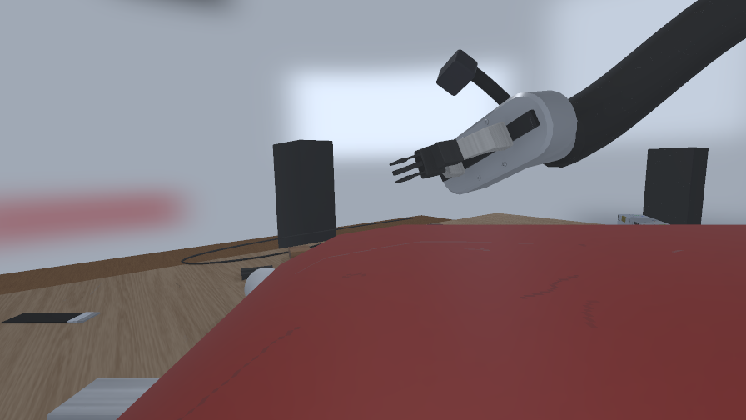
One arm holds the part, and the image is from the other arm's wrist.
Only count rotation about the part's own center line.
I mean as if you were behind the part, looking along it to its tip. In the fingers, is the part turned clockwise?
no
